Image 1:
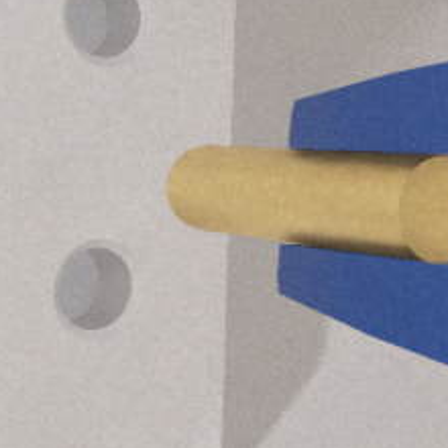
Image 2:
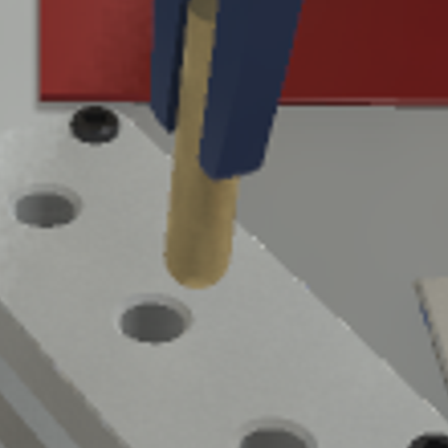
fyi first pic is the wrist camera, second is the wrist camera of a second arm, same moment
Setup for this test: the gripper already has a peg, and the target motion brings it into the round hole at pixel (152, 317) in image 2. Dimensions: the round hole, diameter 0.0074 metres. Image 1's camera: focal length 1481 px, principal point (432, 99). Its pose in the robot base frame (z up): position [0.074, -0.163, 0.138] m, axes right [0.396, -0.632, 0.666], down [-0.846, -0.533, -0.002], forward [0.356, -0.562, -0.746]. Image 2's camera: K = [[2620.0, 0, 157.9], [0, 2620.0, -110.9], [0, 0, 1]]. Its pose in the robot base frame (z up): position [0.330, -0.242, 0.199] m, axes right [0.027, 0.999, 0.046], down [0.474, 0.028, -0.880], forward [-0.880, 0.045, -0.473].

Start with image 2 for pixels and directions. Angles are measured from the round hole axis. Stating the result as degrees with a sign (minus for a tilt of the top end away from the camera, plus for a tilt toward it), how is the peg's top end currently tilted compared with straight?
-1.8°

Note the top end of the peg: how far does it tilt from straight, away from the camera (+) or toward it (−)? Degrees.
1.8°

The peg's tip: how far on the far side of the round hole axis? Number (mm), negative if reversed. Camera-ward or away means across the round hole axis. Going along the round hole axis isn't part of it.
-9

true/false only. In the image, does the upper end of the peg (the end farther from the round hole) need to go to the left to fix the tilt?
true

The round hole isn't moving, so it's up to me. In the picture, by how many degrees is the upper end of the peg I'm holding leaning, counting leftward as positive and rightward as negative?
-2.0°
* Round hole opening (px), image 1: (100, 289)
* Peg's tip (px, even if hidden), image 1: (188, 185)
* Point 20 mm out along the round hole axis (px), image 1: (225, 313)
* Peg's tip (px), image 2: (194, 282)
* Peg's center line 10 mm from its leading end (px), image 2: (202, 203)
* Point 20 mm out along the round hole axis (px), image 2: (160, 169)
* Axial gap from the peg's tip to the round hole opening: 12 mm
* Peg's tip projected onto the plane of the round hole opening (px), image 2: (188, 370)
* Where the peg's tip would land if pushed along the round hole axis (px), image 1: (117, 180)
